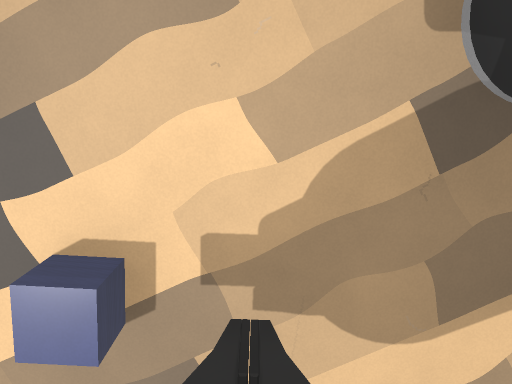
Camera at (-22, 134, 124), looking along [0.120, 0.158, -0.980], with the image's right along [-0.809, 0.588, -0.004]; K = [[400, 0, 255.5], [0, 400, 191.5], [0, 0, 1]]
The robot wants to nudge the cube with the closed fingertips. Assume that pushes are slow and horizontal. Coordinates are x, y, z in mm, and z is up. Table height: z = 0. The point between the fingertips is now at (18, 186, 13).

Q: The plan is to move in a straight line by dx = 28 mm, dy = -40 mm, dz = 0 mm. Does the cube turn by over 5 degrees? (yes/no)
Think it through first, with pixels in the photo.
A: The push goes from (250, 329) to (92, 280).
In the photo, it goes mostly left.
The center of mass is at (73, 306).
The push's line passes above the center of mass.
Pushing left, above the center of mass, turns it counterclockwise.
Answer: yes
